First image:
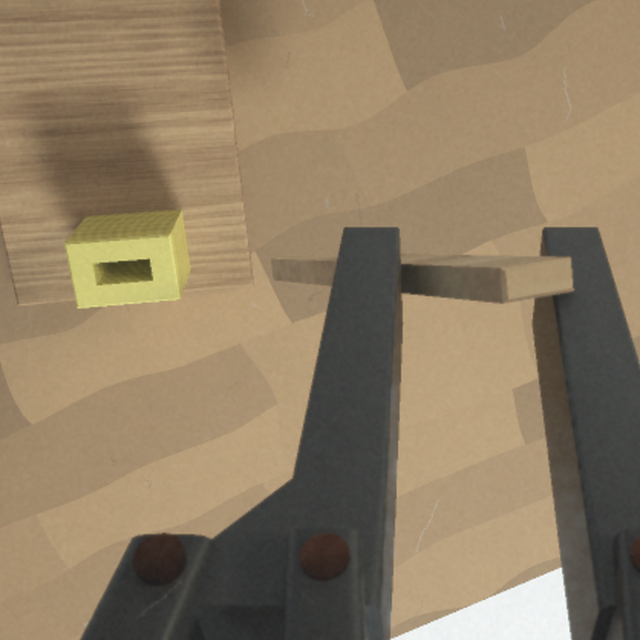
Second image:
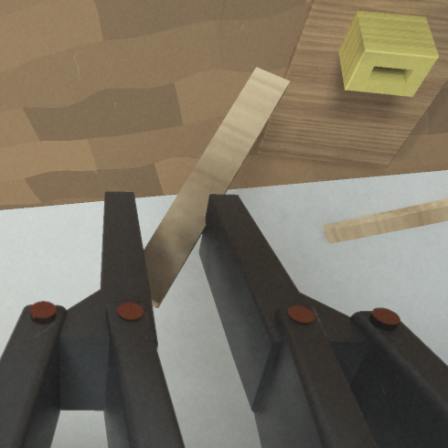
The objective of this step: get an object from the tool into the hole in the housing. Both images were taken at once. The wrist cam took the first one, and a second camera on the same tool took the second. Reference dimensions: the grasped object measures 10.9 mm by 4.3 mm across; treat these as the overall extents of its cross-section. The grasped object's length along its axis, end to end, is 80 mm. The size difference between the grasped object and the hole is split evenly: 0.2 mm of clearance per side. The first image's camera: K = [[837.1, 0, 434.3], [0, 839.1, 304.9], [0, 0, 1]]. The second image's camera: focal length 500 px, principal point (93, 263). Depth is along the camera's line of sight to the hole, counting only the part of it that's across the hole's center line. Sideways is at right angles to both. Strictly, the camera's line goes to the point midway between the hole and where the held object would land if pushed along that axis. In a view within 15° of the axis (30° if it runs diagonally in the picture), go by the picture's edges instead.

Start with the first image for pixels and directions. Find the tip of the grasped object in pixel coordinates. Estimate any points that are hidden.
(296, 266)
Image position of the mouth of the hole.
(123, 272)
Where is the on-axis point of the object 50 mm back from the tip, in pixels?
(417, 272)
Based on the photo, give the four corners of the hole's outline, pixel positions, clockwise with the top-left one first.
(92, 263), (149, 258), (153, 280), (96, 285)
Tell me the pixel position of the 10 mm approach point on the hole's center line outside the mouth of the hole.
(113, 288)
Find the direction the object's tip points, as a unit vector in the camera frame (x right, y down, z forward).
[-0.51, -0.06, 0.86]
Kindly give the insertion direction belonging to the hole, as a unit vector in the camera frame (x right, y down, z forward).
[-0.16, -0.35, 0.92]
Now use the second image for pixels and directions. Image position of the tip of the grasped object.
(271, 77)
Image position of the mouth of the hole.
(390, 74)
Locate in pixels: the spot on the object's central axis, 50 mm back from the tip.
(194, 207)
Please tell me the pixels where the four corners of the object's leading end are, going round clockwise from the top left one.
(258, 67), (288, 80), (285, 87), (255, 75)
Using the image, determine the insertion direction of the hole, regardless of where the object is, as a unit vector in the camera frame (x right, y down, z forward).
[0.17, -0.83, 0.54]
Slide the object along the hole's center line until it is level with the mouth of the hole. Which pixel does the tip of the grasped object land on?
(271, 64)
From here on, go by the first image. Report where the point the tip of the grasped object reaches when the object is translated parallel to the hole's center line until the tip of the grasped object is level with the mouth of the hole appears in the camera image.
(296, 256)
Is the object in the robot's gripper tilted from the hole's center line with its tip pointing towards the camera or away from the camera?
away
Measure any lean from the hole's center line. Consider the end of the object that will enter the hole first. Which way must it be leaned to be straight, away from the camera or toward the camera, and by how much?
Toward the camera, 22°
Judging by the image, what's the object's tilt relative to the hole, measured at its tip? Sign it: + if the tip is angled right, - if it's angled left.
-16°
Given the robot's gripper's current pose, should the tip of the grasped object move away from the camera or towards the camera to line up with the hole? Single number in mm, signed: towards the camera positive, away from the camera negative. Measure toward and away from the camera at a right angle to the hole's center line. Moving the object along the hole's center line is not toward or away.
-13
